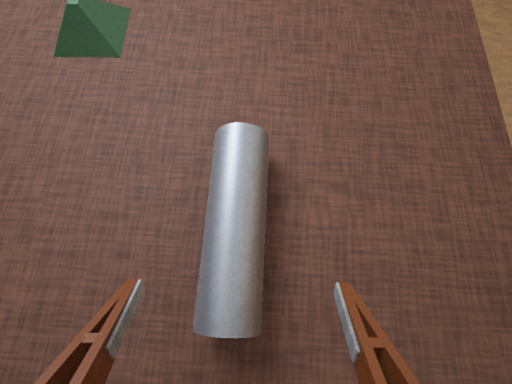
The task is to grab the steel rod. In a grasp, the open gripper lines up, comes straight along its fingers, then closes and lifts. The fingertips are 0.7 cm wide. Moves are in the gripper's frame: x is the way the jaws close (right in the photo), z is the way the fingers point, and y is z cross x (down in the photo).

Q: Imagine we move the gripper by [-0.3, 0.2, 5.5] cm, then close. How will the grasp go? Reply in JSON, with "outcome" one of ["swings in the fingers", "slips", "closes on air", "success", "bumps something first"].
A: {"outcome": "success"}

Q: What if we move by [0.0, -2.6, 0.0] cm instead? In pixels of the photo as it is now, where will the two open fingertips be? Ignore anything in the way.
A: [129, 239] and [345, 243]

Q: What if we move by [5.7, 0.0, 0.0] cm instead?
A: [273, 286] and [464, 289]

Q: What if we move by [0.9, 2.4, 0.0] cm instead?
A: [171, 317] and [344, 320]
